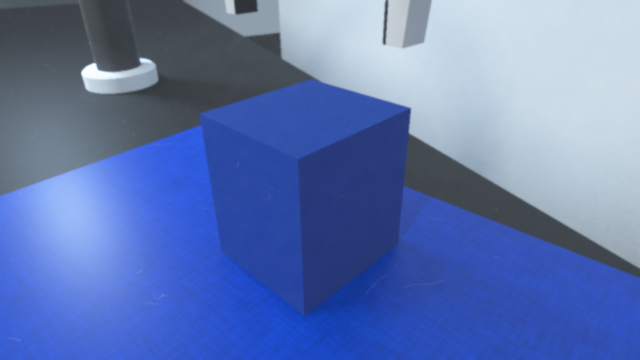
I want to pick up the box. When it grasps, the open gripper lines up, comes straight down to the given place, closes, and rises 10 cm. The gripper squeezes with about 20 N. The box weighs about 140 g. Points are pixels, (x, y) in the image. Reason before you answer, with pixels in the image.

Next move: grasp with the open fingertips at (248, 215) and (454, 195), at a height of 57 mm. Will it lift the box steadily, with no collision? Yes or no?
Way in: clear.
The fingers overlap it by 33 mm from their tips.
They meet a corner or a slope.
That's too steep for friction to hold.
Answer: No
